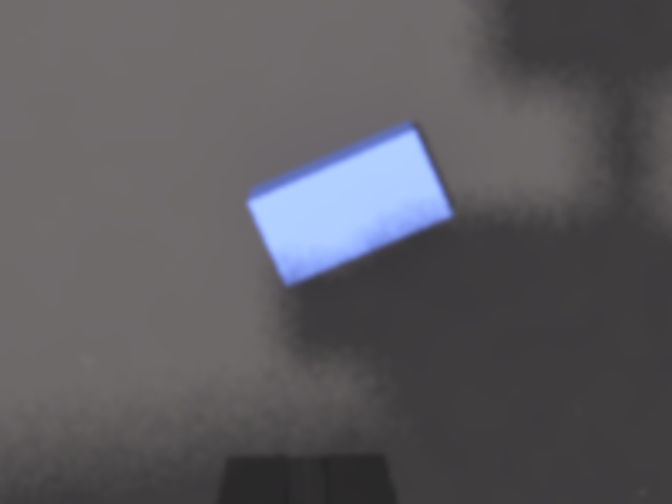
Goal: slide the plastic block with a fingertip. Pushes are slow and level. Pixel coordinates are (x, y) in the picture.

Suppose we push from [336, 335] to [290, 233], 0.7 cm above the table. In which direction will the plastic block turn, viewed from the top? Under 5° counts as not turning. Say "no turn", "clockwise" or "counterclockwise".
clockwise
